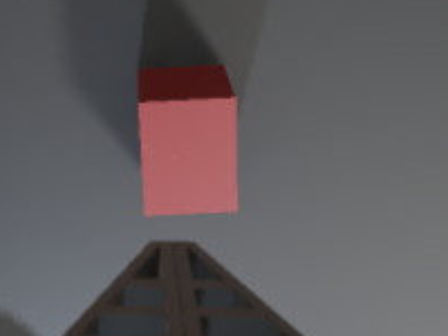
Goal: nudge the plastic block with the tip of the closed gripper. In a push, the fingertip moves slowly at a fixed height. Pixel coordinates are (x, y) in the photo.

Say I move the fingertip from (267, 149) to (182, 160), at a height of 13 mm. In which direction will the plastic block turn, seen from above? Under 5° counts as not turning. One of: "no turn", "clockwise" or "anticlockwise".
clockwise
